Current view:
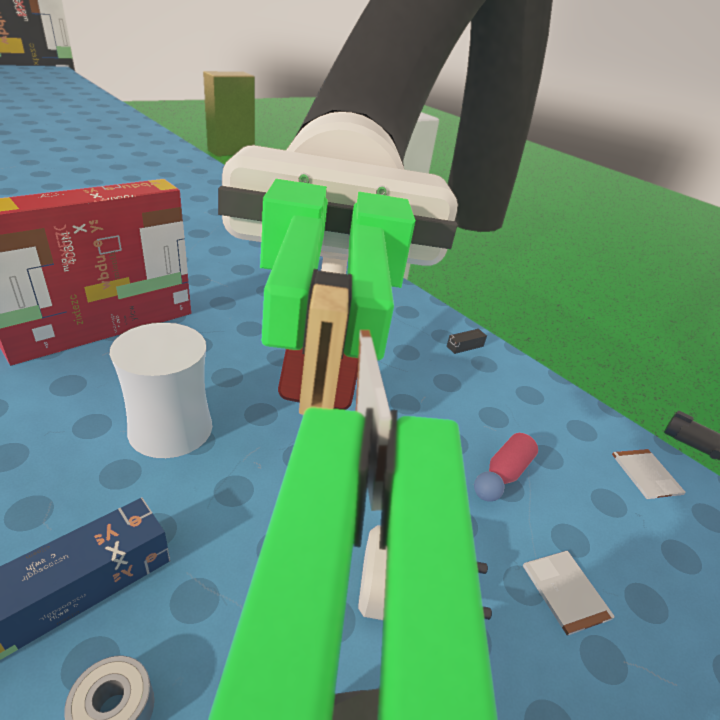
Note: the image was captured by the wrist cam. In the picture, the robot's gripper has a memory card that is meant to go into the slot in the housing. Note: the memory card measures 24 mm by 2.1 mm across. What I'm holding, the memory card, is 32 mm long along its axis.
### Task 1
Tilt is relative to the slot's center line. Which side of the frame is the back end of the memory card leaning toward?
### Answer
Right

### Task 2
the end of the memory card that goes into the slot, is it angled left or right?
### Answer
left

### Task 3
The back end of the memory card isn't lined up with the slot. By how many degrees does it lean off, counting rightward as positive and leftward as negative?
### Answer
+6°

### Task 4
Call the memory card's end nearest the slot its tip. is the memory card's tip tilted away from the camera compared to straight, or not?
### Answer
no

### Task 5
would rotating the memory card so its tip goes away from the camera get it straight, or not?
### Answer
yes

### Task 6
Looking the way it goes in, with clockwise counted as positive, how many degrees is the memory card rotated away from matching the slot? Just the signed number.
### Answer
-6

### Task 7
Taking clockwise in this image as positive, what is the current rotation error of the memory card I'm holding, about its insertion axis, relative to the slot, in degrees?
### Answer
-6°

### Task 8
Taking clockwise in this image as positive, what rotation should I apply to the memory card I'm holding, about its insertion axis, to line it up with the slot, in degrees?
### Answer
+6°

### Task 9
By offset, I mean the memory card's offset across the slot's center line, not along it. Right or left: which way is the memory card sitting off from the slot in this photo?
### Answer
right
